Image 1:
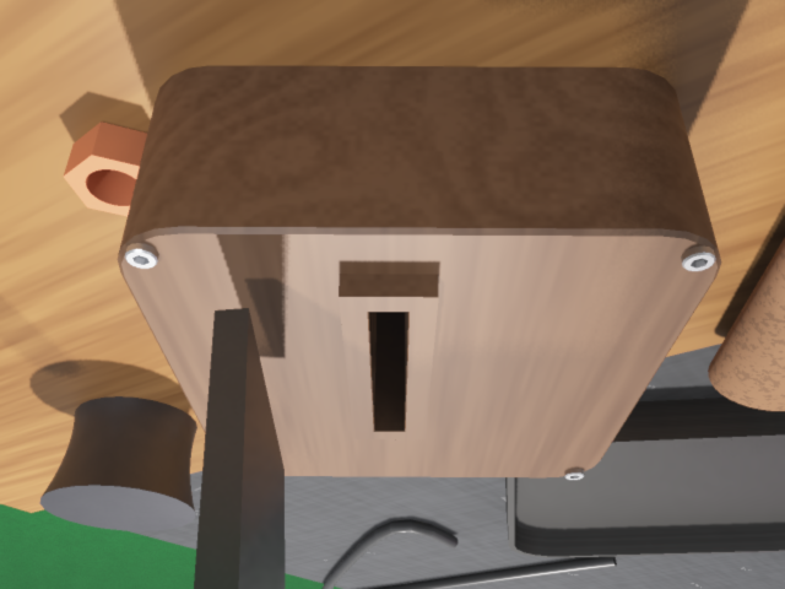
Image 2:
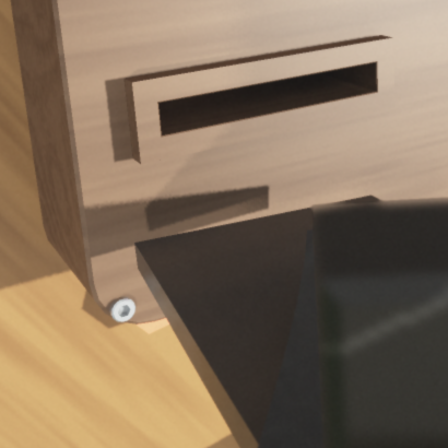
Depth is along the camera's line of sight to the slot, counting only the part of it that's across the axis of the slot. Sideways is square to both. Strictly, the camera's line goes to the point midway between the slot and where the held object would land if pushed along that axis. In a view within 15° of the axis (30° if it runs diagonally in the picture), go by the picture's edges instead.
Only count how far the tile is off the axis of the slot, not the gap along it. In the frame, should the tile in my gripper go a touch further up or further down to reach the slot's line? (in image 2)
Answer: up
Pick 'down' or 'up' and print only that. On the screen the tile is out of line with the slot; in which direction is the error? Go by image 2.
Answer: down
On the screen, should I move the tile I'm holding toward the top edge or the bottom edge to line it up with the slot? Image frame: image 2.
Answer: top
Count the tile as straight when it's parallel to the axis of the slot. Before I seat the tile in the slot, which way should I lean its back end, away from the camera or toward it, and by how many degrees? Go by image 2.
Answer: Away from the camera, by 11 degrees.
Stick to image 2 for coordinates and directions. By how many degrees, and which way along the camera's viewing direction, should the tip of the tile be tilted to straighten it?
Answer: 11° toward the camera
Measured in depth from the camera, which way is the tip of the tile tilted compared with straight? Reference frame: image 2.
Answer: Away from the camera
